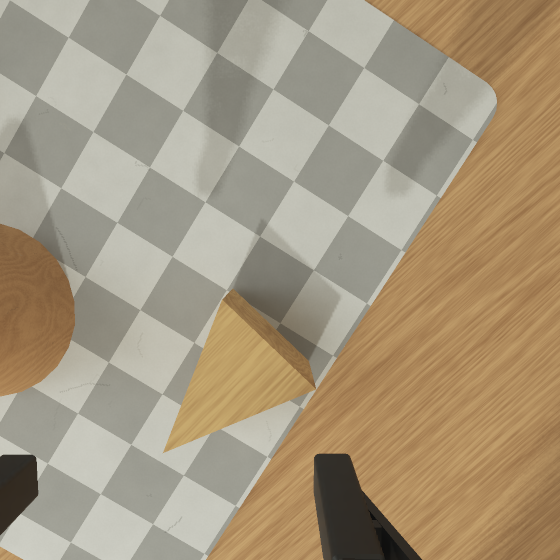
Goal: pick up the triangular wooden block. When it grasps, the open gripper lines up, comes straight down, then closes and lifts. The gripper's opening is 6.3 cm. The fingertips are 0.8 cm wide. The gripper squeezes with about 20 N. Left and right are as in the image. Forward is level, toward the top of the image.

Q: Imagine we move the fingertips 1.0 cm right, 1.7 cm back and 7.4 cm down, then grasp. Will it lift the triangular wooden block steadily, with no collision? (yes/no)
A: yes

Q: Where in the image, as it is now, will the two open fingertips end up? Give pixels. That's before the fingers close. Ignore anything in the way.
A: [168, 415] and [322, 415]

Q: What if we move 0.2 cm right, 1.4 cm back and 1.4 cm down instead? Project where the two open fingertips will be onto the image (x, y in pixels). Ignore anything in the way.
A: [79, 494] and [316, 494]
